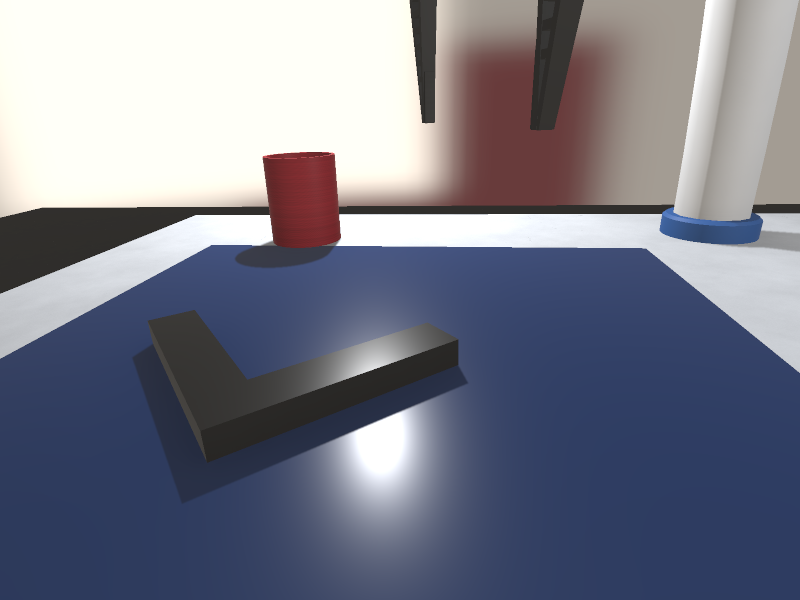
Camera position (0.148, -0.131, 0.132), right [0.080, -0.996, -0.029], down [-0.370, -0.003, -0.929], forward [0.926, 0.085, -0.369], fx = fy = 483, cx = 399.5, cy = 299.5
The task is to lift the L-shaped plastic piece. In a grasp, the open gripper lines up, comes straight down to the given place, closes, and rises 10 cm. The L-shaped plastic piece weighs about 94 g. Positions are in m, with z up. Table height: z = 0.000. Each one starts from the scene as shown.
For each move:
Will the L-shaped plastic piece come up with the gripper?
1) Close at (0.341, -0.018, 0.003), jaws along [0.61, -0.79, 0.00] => Yes.
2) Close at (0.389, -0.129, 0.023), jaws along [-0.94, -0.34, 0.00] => No.
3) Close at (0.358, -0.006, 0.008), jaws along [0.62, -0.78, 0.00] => Yes.
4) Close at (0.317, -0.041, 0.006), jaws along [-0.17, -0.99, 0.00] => No.
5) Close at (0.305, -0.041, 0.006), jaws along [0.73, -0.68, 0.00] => No.
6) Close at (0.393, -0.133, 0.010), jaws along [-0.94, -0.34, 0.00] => No.
